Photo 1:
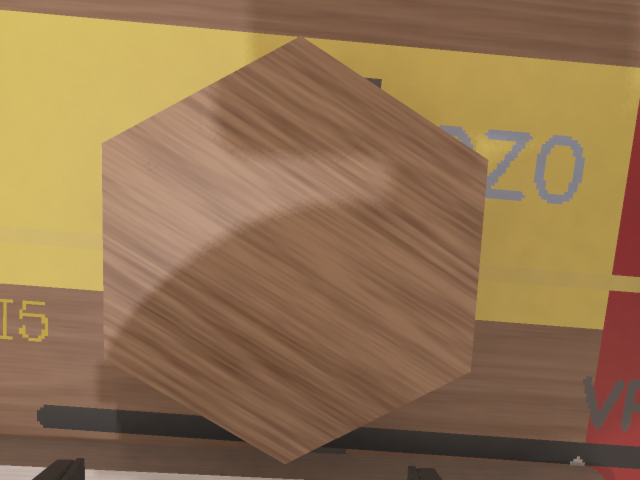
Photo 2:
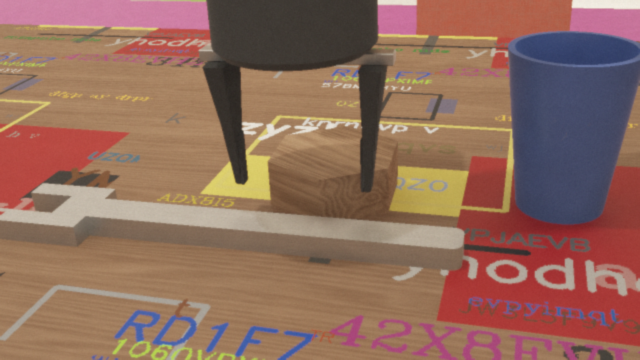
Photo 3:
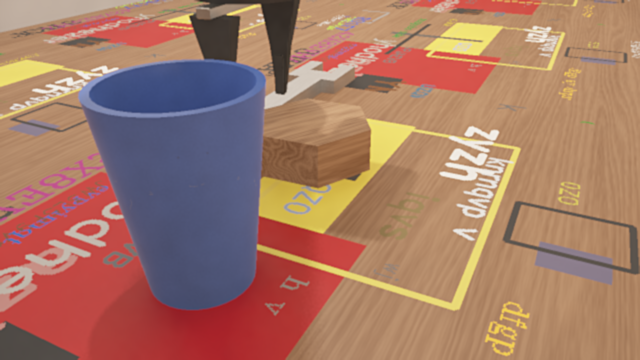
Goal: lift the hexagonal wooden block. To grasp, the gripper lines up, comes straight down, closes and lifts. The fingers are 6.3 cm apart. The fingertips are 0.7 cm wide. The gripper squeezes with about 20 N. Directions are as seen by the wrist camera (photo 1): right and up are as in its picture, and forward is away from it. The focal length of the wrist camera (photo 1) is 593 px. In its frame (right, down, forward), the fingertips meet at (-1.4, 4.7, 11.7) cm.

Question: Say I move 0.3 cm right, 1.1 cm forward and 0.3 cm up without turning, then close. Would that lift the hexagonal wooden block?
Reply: No.
